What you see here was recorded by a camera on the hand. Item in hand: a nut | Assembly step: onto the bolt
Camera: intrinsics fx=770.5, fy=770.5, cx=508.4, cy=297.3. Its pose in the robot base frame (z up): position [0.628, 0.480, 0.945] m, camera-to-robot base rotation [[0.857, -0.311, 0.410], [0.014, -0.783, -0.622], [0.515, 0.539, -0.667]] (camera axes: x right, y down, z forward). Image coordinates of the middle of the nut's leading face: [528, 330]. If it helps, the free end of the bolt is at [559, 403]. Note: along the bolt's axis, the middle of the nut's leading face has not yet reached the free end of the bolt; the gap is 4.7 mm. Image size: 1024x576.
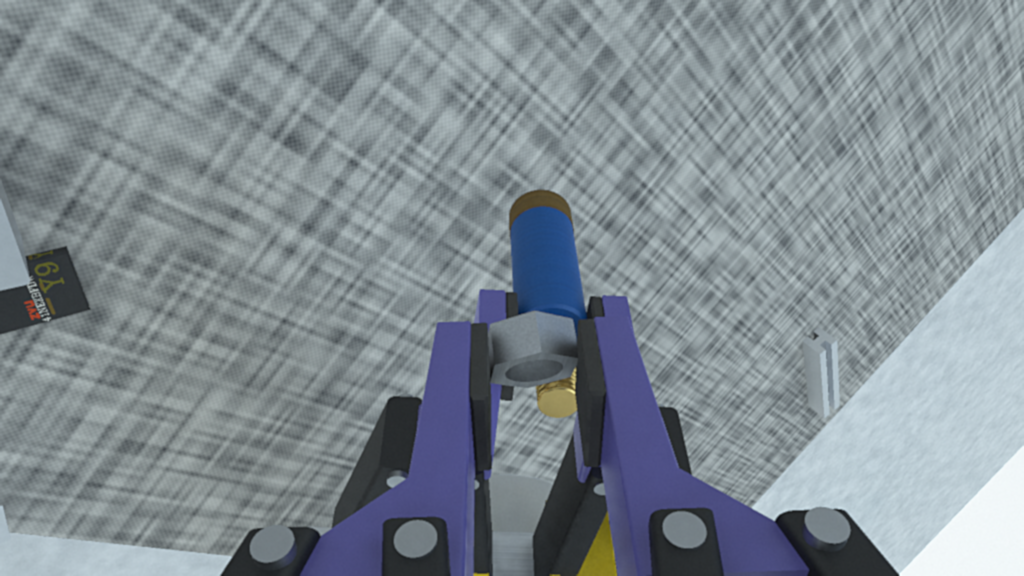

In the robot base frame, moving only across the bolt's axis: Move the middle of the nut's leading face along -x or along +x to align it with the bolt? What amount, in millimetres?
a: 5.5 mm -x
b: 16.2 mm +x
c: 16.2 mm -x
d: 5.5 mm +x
d
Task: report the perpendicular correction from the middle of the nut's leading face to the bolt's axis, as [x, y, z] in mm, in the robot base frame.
[5.5, -21.4, 3.1]
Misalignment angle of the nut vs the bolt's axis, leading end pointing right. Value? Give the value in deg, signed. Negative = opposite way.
-3.8
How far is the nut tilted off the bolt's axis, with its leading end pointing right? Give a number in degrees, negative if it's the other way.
-3.8
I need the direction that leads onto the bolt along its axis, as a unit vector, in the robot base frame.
[0.49, 0.00, -0.87]
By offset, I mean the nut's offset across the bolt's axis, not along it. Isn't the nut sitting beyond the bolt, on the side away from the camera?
No
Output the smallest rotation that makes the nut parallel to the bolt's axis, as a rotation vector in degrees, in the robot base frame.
[-22, -7, -12]
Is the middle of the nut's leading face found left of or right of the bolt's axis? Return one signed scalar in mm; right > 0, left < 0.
-4.1
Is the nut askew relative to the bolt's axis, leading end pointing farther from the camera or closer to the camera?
closer
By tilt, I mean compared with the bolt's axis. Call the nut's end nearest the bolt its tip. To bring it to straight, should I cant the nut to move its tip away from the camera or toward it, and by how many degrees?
Tip away from the camera, 25.4°
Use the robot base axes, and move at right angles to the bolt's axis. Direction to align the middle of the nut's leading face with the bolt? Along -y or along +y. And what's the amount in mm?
-y, 21.4 mm
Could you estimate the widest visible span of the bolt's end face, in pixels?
43 px
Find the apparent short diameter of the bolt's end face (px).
30 px
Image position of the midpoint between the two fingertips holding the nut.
[532, 357]
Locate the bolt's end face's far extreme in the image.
[560, 418]
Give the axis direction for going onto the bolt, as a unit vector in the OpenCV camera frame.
[-0.02, -0.62, 0.78]
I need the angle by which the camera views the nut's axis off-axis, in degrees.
66.4°
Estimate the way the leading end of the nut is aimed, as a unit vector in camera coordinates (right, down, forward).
[-0.13, -0.89, 0.44]
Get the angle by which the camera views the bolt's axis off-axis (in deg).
46.6°
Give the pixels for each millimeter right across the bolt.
5.6
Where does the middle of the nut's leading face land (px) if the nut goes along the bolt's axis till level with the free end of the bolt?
[526, 311]
